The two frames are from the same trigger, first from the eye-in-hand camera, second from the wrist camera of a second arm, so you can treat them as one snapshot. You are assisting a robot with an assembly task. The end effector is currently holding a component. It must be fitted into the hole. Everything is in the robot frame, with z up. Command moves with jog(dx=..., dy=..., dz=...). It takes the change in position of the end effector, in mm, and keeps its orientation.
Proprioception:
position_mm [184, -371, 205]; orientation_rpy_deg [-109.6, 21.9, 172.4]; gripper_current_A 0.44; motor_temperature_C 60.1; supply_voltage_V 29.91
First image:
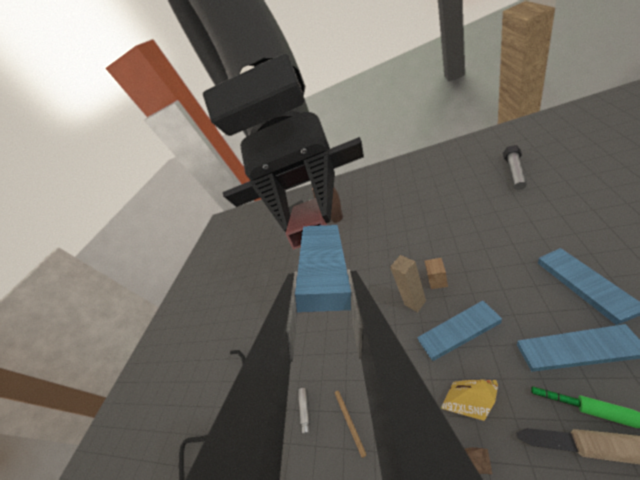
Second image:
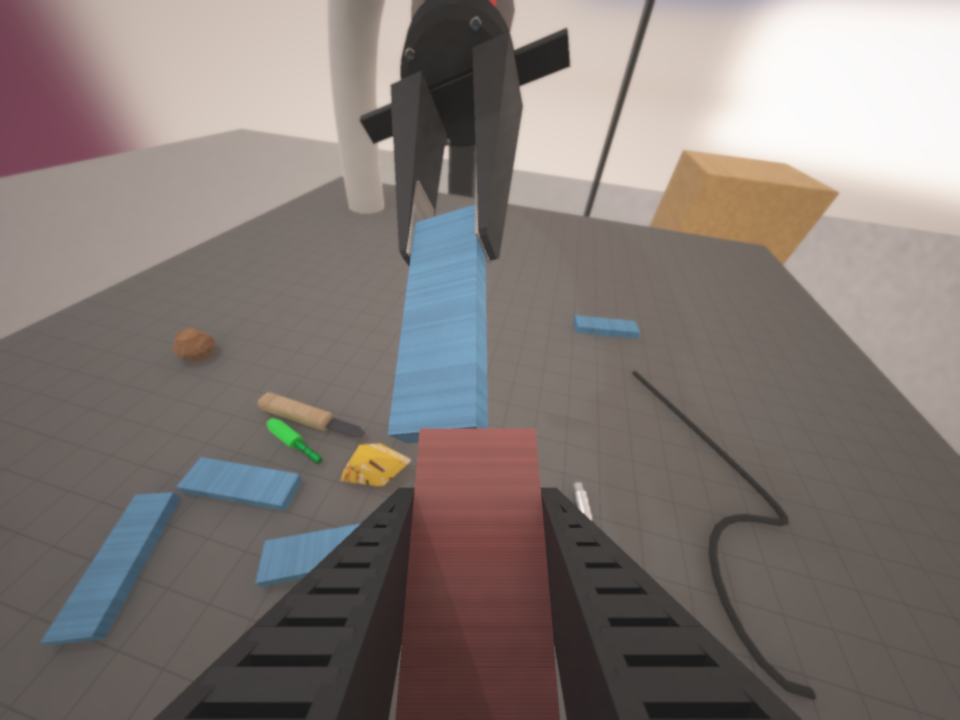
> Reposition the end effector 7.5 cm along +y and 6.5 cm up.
jog(dx=0, dy=75, dz=65)
